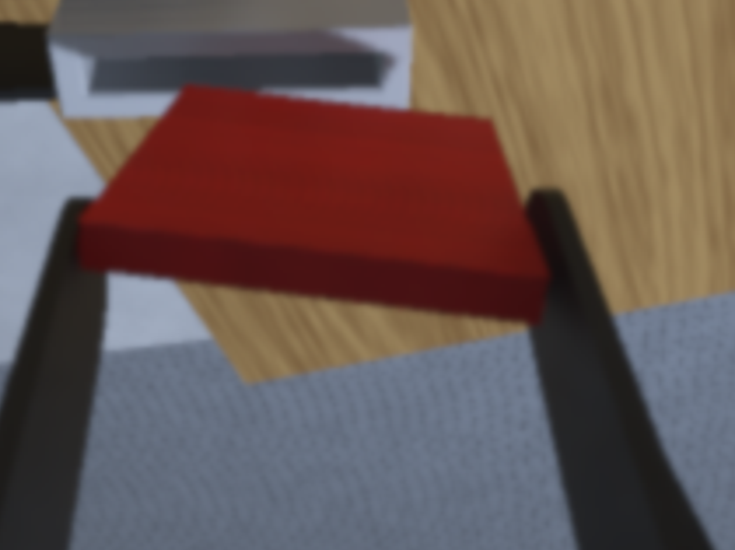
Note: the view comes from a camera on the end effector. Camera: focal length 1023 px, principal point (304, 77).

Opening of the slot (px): (232, 74)
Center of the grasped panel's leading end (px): (335, 117)
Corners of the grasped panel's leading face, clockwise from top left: (185, 83), (491, 118), (486, 152), (183, 117)
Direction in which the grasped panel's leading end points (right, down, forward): [0.08, -0.24, 0.97]
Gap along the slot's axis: 1.39 cm
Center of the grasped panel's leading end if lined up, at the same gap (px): (228, 120)
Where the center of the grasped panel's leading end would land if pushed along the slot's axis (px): (332, 72)

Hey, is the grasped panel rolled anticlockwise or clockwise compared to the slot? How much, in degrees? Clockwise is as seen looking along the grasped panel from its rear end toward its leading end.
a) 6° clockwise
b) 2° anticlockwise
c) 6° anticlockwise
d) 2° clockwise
a

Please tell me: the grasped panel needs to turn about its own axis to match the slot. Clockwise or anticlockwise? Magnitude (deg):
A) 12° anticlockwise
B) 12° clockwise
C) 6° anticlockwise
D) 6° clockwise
C

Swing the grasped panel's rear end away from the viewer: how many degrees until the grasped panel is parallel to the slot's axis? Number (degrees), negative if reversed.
21

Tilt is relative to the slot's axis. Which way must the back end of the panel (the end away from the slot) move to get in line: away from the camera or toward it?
Away from the camera

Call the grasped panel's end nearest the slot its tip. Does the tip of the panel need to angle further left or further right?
Further left

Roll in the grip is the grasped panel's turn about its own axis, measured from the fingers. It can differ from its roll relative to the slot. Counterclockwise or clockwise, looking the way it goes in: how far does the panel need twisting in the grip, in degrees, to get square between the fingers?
counterclockwise, 7 degrees

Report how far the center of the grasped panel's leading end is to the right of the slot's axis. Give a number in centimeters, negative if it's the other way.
1.84
